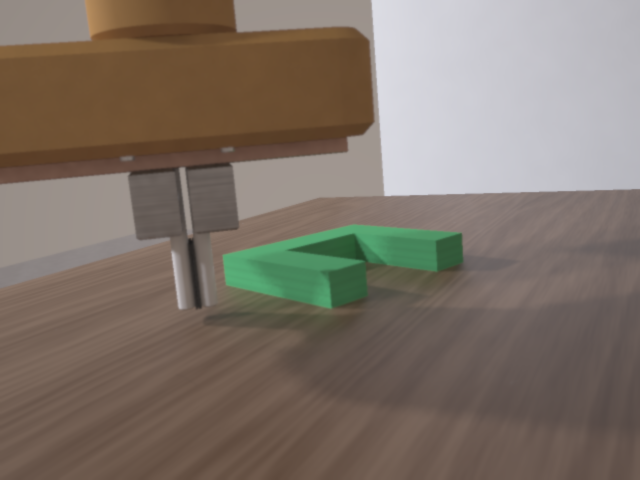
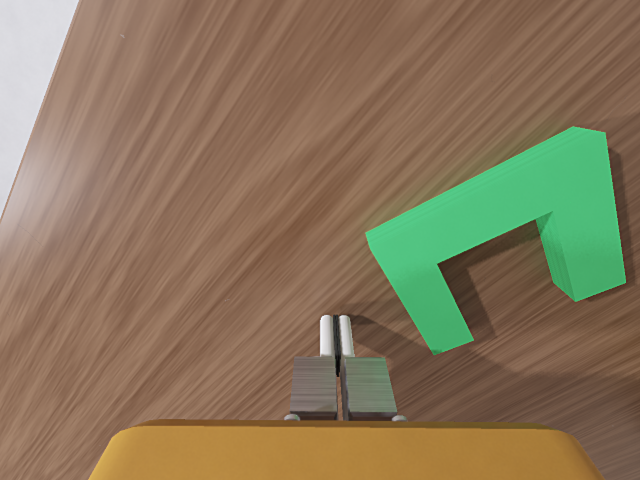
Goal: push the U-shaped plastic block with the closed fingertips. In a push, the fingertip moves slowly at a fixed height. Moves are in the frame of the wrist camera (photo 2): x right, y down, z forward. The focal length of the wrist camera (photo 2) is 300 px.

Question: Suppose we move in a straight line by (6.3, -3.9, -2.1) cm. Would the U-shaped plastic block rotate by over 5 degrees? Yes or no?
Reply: No

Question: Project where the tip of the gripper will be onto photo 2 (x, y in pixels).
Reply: (478, 249)
